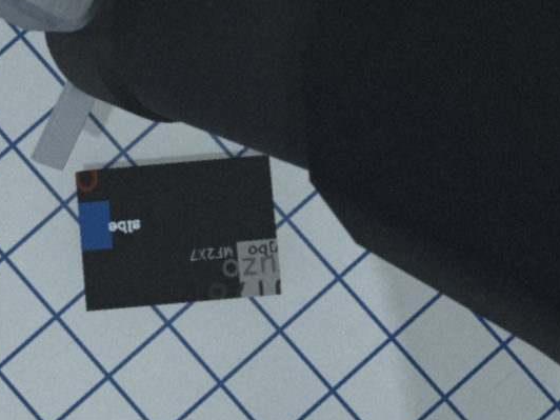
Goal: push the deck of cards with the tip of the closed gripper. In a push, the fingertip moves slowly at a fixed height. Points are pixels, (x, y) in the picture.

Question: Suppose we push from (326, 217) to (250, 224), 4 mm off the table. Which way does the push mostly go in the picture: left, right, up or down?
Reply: left

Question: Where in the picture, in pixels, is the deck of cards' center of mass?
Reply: (178, 229)

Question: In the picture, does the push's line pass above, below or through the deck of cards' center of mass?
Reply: Through it

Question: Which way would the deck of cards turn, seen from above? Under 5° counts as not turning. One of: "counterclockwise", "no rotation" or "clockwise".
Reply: no rotation
